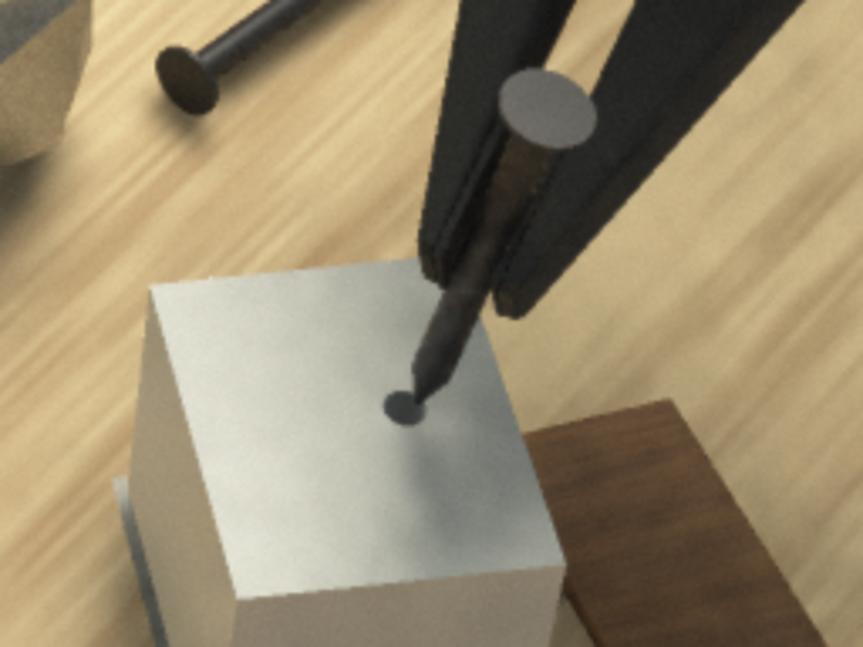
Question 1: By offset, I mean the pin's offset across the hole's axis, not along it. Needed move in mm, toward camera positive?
-1.0 mm

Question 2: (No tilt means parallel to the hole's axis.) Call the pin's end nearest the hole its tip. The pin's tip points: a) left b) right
a

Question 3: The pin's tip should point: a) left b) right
b

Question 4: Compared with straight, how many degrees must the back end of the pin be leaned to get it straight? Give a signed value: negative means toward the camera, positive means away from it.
+2°

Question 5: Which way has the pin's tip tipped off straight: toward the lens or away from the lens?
Away from the lens, by 2°.

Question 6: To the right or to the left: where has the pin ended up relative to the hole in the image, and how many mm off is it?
To the right, 1.5 mm

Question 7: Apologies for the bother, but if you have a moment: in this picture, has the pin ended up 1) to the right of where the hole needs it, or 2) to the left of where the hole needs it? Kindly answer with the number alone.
1

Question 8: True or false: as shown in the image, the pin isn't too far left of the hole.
True
